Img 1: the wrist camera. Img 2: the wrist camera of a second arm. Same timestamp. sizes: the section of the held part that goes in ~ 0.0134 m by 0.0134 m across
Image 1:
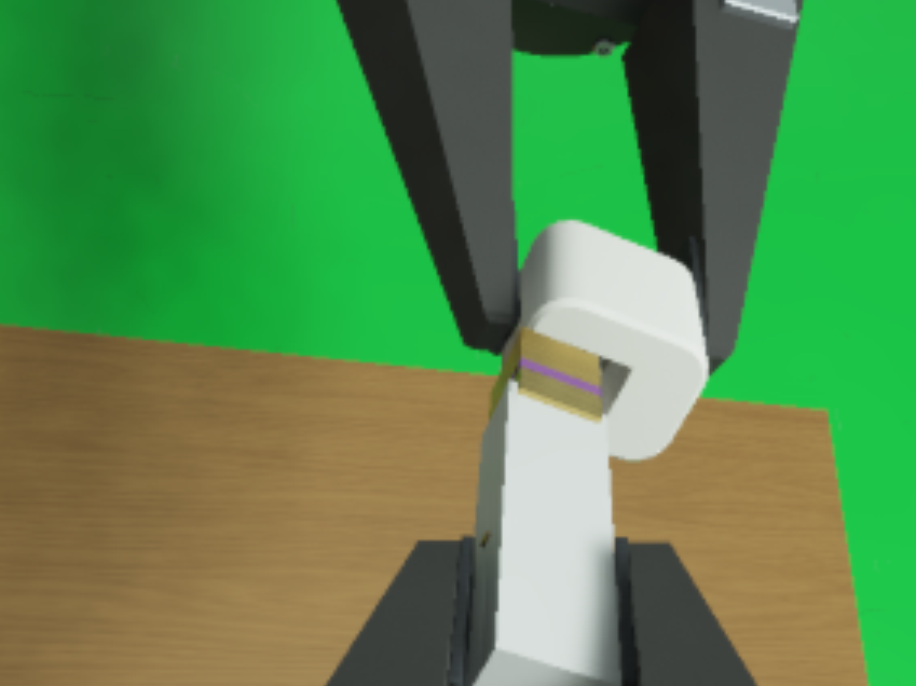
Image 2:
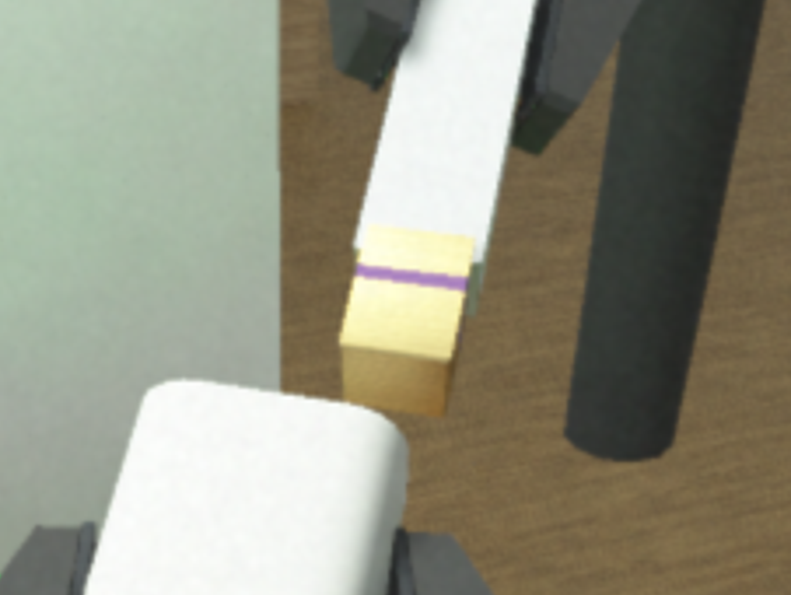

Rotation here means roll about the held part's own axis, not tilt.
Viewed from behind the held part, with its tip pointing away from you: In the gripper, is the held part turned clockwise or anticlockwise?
clockwise

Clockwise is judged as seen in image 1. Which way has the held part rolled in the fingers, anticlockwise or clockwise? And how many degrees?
clockwise, 23 degrees

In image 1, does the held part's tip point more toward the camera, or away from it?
away

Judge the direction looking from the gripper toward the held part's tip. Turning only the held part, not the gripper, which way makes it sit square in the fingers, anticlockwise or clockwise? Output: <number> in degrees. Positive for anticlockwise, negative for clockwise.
+23

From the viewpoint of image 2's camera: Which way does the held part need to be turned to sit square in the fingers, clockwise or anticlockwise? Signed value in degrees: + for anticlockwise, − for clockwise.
-23
